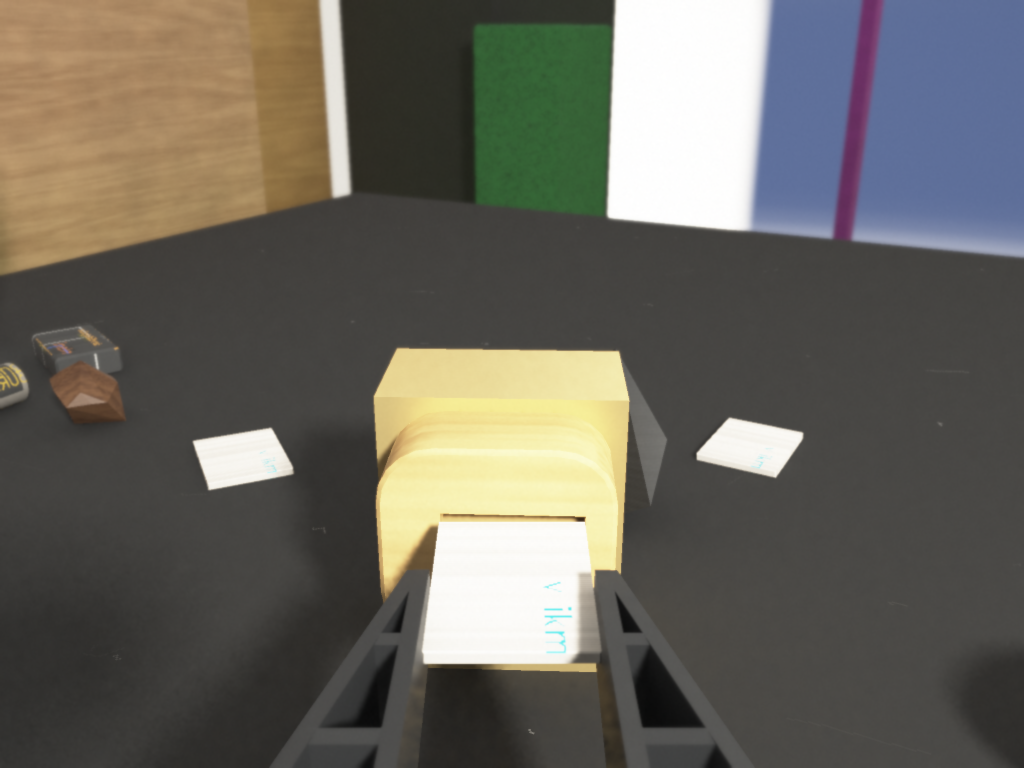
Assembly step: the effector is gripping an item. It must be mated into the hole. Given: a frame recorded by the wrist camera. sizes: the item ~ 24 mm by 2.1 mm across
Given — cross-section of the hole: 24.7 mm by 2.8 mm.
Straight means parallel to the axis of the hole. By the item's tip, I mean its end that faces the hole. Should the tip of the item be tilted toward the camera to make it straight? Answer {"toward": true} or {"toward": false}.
{"toward": false}
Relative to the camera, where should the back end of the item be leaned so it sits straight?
Toward the camera
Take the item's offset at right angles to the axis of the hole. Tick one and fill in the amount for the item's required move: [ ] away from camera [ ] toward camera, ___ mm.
Away from camera, 1.2 mm
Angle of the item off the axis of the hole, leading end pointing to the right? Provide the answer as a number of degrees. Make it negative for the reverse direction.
-2
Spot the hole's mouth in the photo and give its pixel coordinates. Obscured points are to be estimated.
(512, 522)
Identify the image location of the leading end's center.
(511, 526)
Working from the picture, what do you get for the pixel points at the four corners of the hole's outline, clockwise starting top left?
(439, 513), (585, 516), (585, 531), (440, 528)
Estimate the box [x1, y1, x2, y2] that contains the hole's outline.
[439, 513, 585, 531]
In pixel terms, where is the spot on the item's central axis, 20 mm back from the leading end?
(511, 602)
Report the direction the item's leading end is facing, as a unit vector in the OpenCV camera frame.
[0.00, -0.41, 0.91]
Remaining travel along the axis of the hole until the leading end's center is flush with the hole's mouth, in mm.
3.6 mm
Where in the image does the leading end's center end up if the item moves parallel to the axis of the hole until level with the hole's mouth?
(512, 516)
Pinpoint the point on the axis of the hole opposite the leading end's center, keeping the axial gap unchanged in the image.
(511, 533)
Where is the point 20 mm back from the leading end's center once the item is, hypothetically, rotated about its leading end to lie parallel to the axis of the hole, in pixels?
(506, 595)
